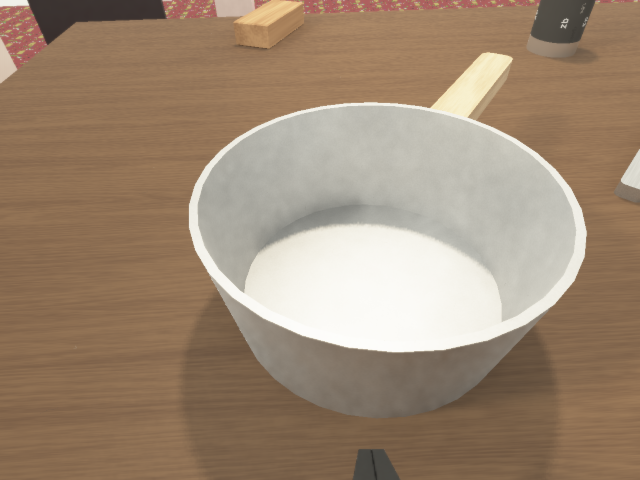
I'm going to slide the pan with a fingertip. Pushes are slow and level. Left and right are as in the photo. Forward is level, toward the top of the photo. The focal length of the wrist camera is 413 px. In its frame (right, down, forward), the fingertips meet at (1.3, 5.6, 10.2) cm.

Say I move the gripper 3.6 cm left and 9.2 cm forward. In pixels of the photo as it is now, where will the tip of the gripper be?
(261, 223)

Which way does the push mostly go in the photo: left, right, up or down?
up

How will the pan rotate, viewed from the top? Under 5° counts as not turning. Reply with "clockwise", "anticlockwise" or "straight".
clockwise

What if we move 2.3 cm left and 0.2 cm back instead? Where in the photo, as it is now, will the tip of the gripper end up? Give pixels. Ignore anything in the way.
(276, 474)

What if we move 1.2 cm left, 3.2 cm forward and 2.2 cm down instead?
(323, 388)

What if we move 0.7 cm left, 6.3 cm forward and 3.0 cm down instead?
(334, 324)
